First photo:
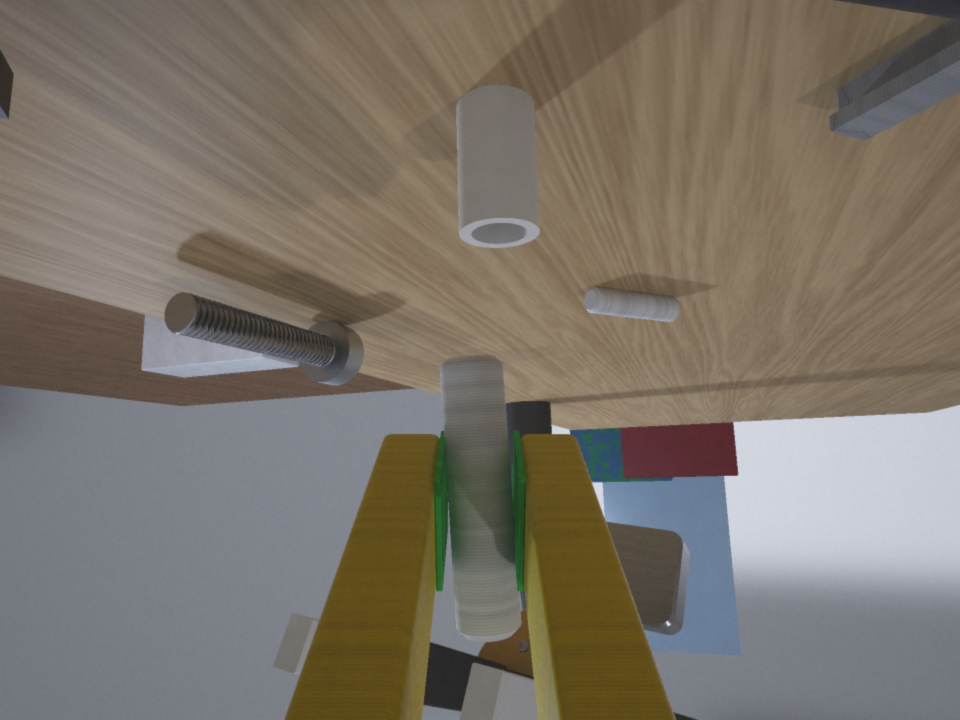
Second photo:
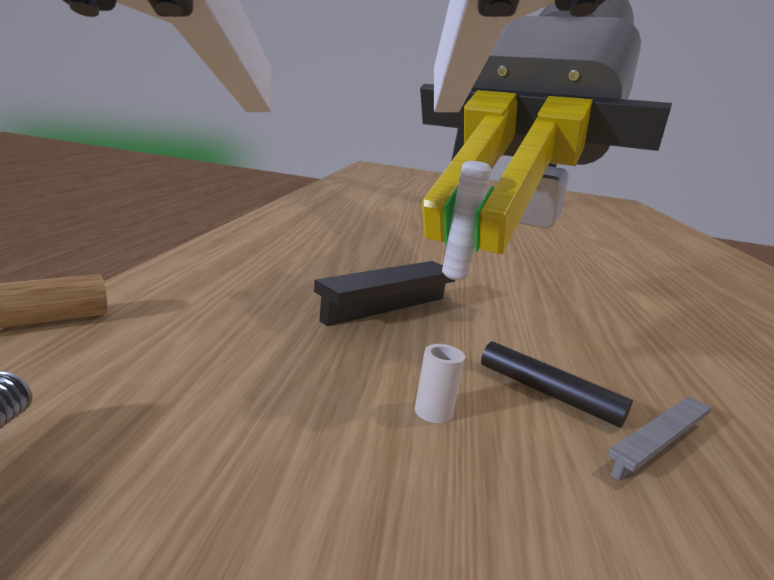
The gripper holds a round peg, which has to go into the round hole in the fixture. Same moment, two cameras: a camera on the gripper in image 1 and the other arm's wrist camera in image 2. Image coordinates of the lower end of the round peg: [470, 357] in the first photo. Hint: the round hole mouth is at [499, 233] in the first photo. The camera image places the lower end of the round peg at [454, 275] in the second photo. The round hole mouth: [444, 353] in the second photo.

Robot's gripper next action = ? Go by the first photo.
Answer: Tilt the round peg's back end 2 deg left and 5 deg to the near side, pivoting on its tip. Move the round peg 6 mm right and 15 mm to the far side. Then slide it straight in.
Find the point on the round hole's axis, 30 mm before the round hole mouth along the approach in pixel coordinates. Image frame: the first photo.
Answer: [504, 379]
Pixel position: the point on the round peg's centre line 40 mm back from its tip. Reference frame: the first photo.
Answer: [486, 594]
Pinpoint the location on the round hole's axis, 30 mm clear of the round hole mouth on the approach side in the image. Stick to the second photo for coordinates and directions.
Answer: [458, 284]
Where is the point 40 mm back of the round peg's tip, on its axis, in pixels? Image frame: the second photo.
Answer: [474, 180]
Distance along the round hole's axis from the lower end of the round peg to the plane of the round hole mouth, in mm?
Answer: 28 mm
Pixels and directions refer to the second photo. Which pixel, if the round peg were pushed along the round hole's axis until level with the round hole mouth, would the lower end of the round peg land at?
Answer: [443, 336]
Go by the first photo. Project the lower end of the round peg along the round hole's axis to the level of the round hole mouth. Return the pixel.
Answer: [466, 204]
